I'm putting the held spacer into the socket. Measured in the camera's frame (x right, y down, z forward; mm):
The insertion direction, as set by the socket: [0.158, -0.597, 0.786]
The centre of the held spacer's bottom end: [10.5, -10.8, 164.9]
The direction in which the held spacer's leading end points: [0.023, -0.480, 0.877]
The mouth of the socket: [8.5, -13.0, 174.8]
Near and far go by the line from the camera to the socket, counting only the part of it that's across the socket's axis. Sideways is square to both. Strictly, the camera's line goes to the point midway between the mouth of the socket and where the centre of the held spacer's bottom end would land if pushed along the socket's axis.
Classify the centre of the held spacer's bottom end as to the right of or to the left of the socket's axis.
right

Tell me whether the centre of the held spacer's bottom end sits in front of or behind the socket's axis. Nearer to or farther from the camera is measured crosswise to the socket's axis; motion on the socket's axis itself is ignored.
in front

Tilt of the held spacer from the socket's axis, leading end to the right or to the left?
left

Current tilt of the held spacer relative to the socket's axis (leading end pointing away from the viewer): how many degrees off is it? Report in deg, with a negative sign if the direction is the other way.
10
